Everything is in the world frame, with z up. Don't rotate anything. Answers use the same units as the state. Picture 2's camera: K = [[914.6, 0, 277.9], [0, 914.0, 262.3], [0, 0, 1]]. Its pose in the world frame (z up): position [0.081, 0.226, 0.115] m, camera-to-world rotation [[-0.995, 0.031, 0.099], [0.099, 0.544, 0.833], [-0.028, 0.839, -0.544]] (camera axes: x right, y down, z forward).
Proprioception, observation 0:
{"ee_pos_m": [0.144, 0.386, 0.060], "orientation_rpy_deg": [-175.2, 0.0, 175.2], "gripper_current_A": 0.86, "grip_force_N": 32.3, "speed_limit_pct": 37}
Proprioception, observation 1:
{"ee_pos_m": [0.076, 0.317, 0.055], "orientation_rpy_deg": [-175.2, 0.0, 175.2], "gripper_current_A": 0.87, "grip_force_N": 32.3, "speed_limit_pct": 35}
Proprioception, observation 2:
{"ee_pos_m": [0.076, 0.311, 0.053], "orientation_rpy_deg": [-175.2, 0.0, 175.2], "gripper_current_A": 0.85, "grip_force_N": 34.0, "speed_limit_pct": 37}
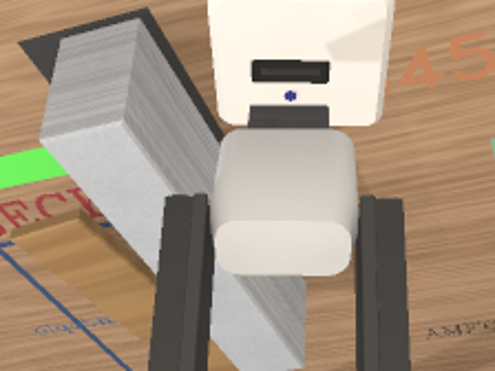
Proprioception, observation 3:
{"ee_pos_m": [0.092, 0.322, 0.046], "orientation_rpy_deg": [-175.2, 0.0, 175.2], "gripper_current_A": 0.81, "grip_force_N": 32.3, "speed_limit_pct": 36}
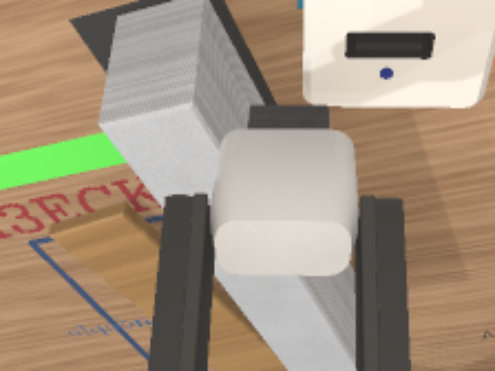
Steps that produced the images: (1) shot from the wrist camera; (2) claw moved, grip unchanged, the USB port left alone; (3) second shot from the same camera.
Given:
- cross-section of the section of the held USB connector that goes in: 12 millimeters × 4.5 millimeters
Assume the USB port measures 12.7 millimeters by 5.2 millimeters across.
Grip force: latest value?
32.3 N
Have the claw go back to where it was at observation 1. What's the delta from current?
[-0.016, -0.005, 0.009]
